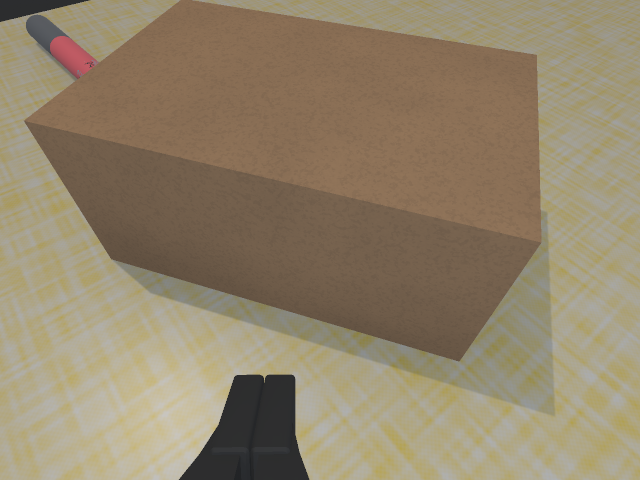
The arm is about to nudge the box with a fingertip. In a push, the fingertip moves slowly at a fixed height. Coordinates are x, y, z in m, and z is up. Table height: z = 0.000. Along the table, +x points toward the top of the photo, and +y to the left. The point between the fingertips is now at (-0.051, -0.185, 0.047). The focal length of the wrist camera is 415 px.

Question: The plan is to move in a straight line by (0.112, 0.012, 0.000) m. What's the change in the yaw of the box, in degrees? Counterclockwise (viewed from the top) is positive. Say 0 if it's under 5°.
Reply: -25

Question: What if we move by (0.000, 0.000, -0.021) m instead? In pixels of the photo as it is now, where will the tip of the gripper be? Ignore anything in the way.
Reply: (272, 429)

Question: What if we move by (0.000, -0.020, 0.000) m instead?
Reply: (358, 403)

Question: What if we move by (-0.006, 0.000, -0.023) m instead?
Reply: (271, 455)

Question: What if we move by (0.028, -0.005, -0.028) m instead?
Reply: (298, 339)

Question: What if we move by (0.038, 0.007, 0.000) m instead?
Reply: (250, 259)

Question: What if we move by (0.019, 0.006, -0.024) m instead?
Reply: (256, 361)
